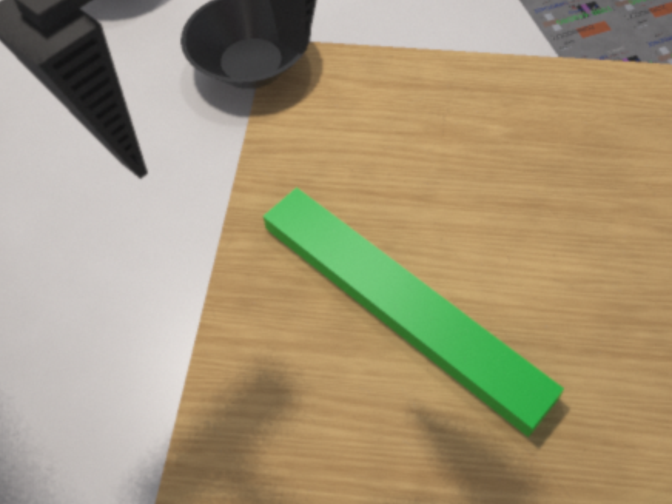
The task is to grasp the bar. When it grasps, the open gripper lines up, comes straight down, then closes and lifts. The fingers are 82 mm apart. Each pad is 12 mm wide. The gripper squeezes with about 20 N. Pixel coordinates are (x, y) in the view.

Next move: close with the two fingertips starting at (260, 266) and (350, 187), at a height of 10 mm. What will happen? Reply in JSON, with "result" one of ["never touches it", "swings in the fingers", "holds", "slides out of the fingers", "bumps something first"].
{"result": "holds"}
